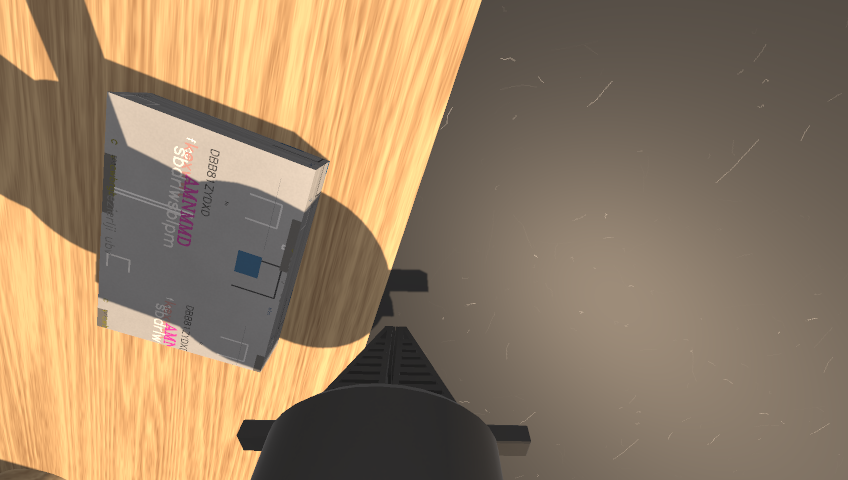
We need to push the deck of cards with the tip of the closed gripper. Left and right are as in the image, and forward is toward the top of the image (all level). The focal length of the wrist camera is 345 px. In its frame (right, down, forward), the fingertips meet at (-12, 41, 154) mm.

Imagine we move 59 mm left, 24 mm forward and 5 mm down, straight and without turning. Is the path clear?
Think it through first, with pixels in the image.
Path of the gripper's tip: (396, 332) to (258, 279)
Height above the table: 10 mm to 5 mm
After 40 mm, a finger hits the deck of cards at (277, 306).
Answer: No.
